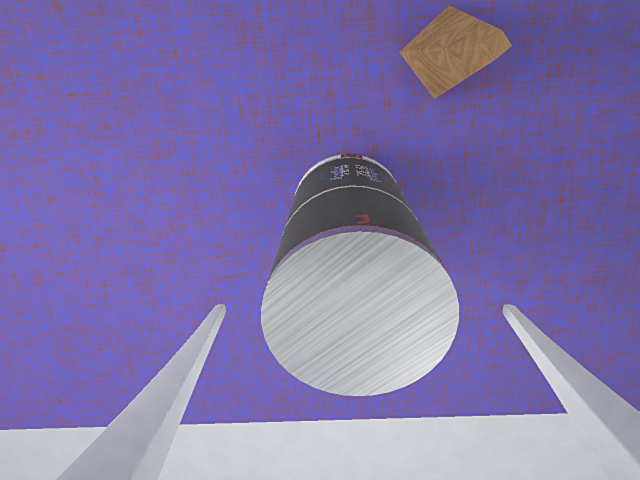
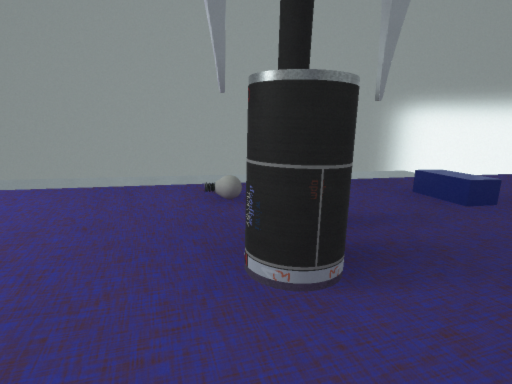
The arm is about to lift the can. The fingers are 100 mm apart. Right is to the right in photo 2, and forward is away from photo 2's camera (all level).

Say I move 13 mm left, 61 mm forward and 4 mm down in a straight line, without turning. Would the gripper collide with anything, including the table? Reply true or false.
false
